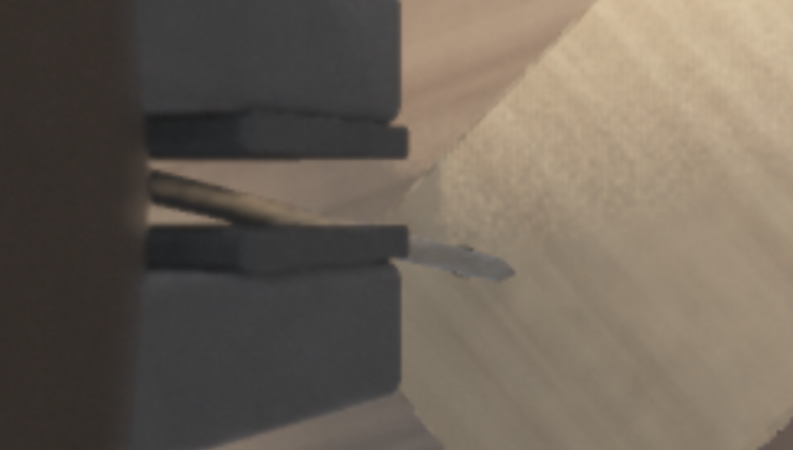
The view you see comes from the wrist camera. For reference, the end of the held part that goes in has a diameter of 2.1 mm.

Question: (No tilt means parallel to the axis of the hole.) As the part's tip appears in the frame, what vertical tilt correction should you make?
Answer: Tip tilted up
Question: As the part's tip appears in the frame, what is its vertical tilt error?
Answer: Tip tilted down
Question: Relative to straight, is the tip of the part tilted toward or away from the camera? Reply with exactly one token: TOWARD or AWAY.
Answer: TOWARD
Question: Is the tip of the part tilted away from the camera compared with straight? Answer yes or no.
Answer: no
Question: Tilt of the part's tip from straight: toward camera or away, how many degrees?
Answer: Toward, 4°
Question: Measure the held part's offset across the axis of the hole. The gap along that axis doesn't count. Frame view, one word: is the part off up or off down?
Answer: down
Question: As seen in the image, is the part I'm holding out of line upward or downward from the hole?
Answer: downward
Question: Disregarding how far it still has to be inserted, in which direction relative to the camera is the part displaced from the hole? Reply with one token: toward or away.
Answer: toward
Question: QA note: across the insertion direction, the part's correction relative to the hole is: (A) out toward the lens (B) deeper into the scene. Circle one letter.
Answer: B
